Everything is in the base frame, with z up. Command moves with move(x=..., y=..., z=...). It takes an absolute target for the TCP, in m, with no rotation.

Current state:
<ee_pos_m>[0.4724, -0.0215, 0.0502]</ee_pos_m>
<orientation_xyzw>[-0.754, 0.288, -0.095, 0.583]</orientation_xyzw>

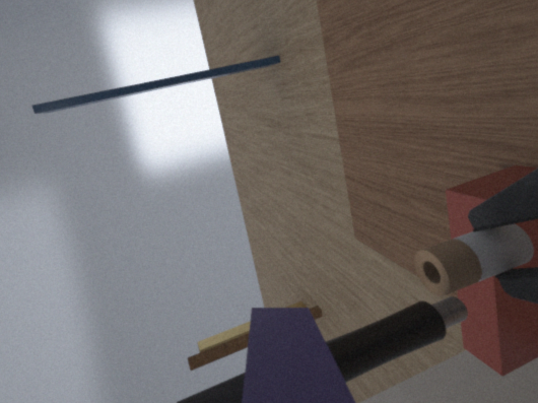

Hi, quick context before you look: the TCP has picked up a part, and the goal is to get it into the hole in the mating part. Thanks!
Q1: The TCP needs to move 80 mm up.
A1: move(x=0.4724, y=-0.0215, z=0.1302)
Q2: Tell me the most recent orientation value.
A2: [-0.754, 0.288, -0.095, 0.583]
